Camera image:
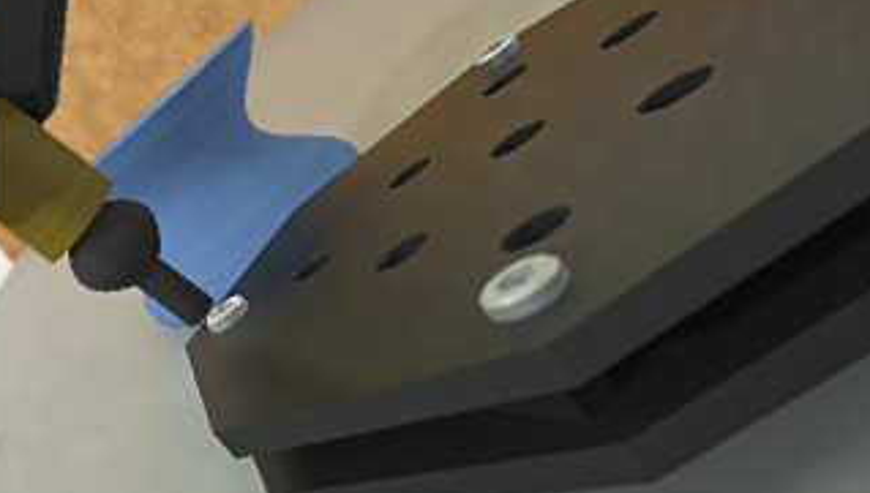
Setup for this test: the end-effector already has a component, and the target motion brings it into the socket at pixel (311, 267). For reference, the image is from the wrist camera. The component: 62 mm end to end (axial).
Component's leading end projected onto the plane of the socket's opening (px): [223, 338]
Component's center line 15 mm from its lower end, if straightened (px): [121, 219]

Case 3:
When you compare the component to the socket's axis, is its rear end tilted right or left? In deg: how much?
11 deg left

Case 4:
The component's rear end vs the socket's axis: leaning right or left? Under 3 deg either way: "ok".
Left
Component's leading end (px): [202, 312]
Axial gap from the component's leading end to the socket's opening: 4.2 mm

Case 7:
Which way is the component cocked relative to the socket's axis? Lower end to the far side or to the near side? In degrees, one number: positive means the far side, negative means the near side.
4

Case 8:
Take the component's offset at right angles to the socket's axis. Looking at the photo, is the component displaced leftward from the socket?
Yes
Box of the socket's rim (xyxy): [293, 253, 330, 281]
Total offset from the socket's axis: 12.9 mm
